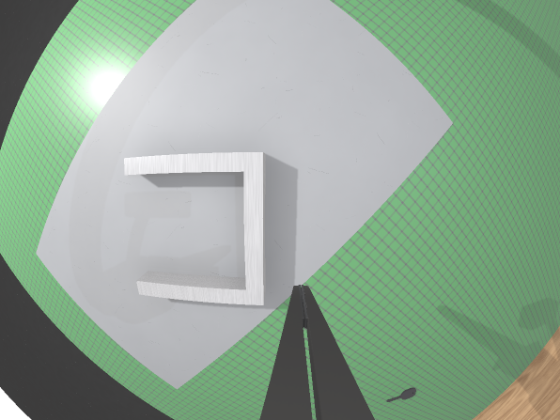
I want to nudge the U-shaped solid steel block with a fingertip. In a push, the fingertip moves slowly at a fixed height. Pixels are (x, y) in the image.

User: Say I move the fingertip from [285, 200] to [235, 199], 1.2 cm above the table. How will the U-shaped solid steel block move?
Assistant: It slides, and turns counterclockwise by about 10° (seen from above).
